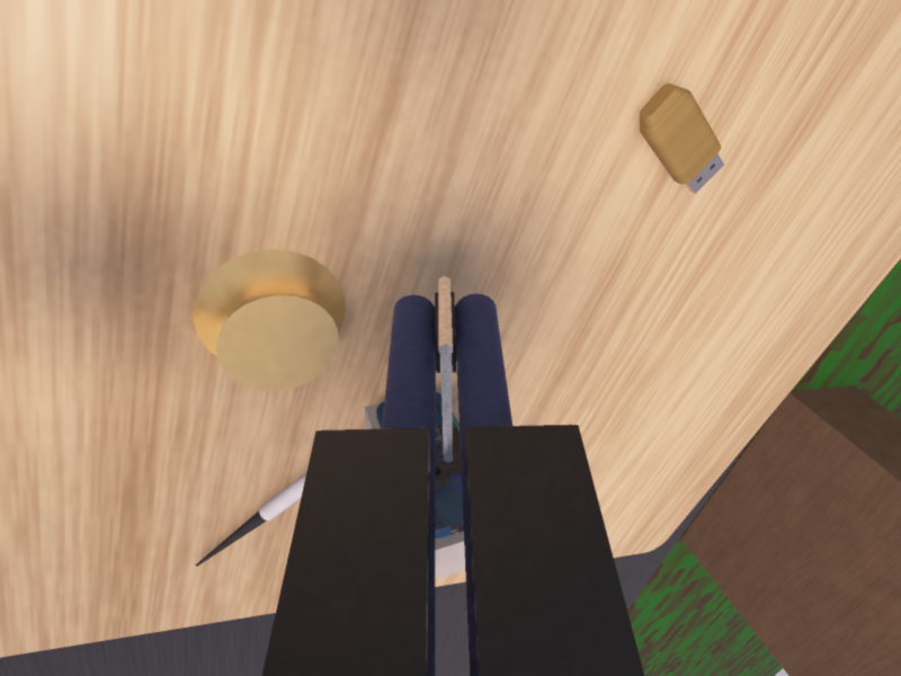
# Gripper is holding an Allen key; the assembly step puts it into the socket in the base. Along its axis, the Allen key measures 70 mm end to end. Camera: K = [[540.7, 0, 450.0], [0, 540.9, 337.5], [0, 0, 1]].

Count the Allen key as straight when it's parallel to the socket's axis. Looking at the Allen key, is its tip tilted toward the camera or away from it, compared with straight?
away
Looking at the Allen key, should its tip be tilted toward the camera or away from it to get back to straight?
toward
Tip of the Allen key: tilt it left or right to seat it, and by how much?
Left by 3°
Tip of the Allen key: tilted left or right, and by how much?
Right by 3°
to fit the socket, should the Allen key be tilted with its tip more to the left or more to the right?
left
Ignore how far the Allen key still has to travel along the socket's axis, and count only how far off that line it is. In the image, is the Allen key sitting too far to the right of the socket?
Yes
